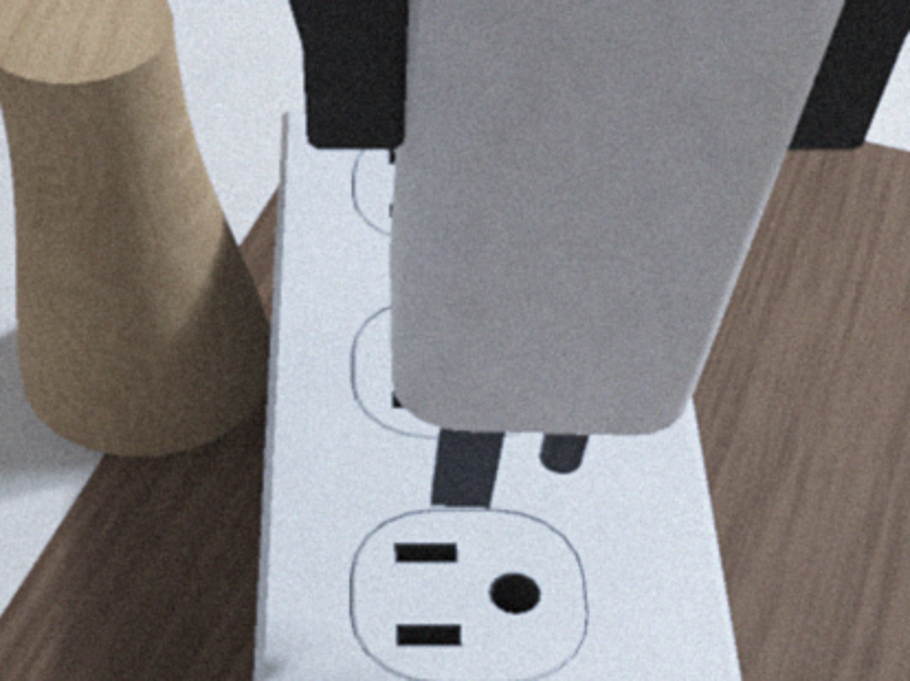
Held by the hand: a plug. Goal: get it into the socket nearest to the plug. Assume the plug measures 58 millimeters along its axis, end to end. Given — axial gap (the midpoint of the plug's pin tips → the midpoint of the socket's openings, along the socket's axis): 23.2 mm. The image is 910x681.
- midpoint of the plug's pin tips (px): [505, 459]
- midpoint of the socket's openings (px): [468, 593]
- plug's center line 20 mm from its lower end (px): [538, 299]
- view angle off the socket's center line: 38 degrees
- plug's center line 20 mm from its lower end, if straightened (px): [529, 299]
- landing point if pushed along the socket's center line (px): [485, 593]
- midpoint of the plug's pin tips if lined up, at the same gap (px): [485, 459]
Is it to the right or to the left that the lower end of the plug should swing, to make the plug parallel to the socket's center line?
right
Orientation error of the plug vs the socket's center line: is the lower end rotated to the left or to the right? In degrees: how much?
left, 2 degrees
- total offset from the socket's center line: 2.1 mm
